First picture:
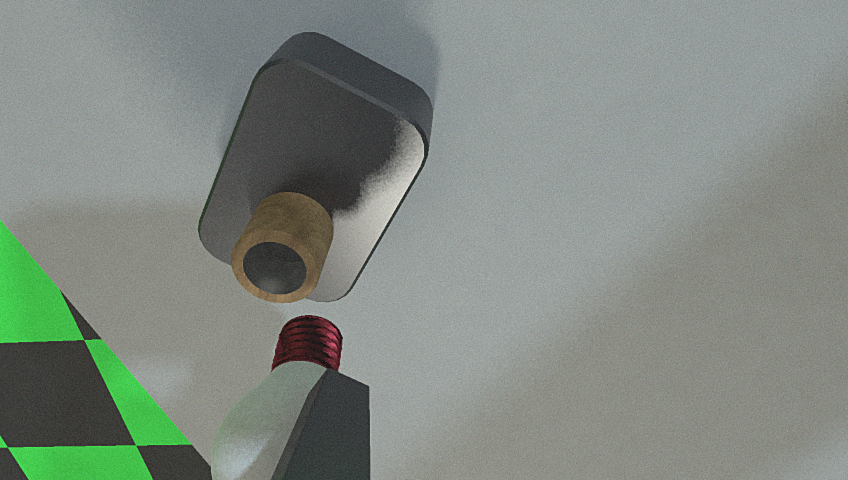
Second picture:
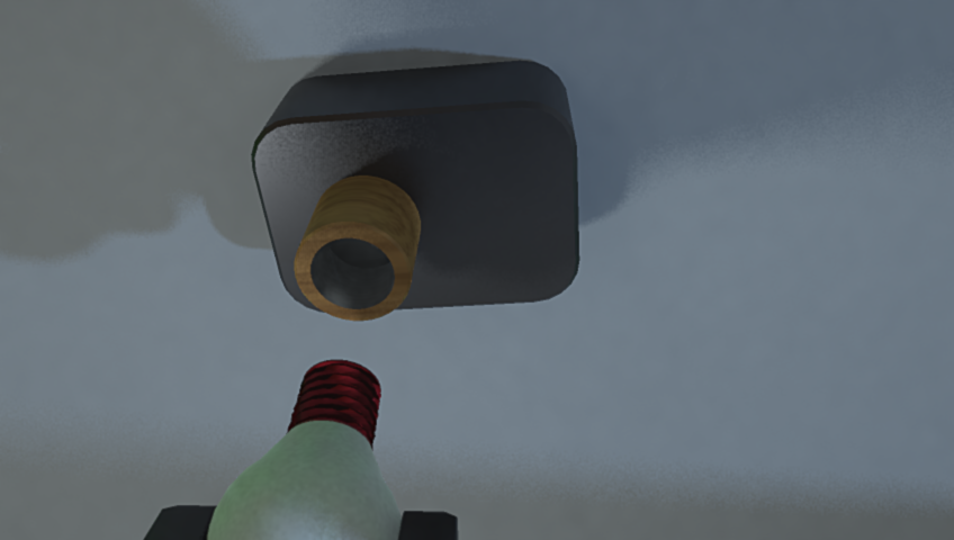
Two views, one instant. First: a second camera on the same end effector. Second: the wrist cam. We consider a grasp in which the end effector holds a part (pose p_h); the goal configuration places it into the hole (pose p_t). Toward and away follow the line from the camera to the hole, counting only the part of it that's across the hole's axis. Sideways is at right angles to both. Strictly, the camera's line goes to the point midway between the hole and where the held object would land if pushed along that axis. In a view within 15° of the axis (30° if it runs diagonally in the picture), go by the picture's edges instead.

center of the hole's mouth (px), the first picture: [274, 268]
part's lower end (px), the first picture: [311, 336]
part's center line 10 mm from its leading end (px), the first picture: [304, 376]
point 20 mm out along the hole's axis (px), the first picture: [244, 334]
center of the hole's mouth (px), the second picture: [352, 274]
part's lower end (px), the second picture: [342, 386]
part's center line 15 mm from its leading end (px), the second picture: [323, 468]
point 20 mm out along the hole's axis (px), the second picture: [328, 356]
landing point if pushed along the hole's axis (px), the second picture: [355, 335]
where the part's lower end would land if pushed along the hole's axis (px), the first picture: [324, 296]

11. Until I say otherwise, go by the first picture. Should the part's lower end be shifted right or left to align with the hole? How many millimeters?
11.2 mm left

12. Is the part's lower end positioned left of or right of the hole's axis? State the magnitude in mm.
11.2 mm right

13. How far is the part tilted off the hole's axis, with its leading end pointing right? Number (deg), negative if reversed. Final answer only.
-5

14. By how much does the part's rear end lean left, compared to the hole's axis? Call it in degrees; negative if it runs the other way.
-5

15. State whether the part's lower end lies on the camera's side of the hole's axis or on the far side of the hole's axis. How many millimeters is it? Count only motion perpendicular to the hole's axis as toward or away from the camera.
2.5 mm to the far side

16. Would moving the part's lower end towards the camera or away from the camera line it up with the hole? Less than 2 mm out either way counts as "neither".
towards
